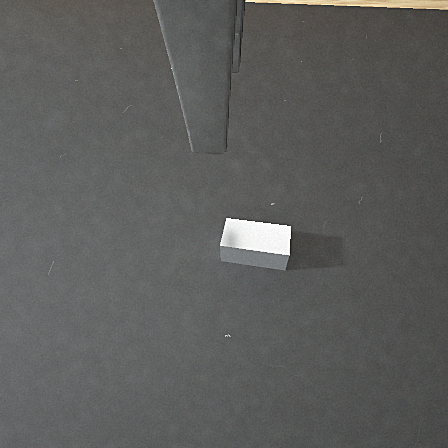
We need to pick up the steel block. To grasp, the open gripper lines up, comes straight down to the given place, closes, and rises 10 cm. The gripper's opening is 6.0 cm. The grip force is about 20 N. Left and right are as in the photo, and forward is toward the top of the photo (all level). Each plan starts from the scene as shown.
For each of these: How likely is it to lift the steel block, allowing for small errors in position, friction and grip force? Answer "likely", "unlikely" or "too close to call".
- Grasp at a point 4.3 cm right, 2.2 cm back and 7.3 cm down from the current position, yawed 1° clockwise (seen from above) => too close to call
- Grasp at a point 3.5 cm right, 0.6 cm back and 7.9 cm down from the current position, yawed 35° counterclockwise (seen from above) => unlikely
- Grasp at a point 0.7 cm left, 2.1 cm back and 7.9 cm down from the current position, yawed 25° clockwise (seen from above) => unlikely
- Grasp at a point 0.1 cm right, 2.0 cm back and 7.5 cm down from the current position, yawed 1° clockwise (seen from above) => likely
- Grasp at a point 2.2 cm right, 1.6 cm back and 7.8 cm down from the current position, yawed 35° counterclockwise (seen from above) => likely
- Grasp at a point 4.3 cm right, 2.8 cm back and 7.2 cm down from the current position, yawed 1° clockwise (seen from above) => unlikely
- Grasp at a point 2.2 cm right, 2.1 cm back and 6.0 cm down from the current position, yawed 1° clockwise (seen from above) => unlikely
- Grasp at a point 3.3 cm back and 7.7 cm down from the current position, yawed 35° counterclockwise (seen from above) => unlikely
